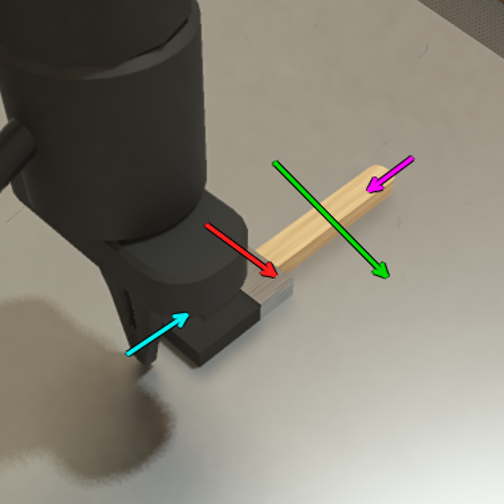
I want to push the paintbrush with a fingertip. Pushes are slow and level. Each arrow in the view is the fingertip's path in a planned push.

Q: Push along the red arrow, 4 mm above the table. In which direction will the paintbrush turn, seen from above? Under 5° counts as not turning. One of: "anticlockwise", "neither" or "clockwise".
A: anticlockwise
